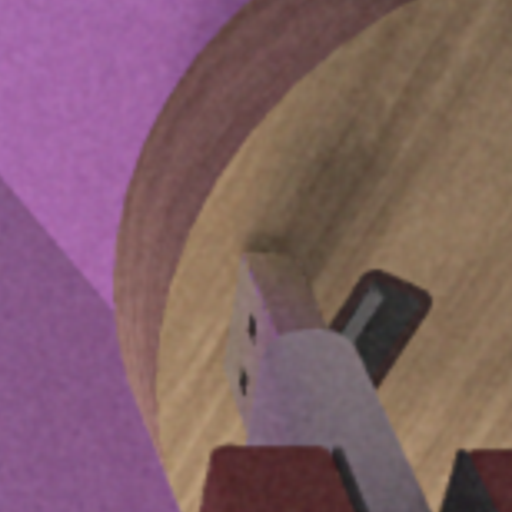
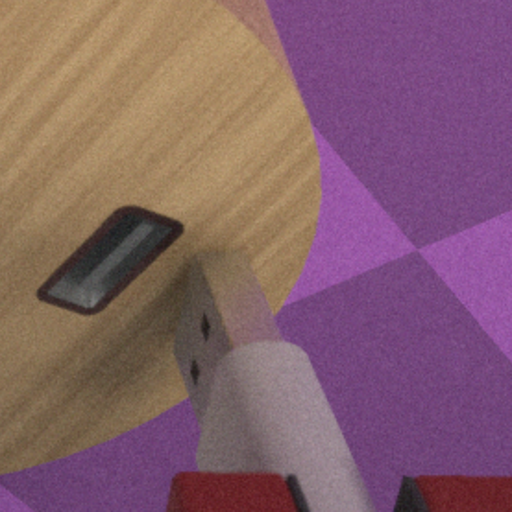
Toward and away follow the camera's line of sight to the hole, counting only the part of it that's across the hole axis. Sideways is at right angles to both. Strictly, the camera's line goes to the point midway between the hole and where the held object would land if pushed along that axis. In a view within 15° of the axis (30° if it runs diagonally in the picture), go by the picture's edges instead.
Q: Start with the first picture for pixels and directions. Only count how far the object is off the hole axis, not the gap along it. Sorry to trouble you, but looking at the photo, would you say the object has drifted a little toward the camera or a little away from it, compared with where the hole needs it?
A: toward
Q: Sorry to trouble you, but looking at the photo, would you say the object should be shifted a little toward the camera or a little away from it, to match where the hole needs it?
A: away
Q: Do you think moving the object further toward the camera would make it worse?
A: Yes
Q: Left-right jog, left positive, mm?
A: -5.4 mm
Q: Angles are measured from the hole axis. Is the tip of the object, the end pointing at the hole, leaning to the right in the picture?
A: Yes
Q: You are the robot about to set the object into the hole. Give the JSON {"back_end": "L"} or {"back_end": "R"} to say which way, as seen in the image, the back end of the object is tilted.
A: {"back_end": "L"}
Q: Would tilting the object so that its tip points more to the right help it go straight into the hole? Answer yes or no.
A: no
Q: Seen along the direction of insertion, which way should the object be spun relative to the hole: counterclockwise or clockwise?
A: It should be spun clockwise.
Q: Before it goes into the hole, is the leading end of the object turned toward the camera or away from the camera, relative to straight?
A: toward
